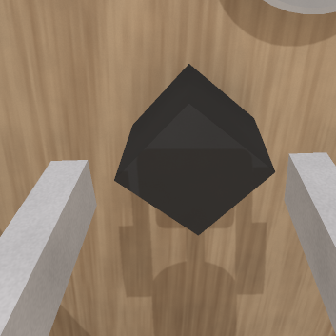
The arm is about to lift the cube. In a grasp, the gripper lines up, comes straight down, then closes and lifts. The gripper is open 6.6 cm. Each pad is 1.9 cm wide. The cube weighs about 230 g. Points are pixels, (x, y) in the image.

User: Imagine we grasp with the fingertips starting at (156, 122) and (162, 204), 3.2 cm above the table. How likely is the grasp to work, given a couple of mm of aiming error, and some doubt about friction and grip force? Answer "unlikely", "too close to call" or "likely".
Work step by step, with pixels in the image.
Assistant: Way in: a finger hits the cube at (145, 147).
Answer: unlikely
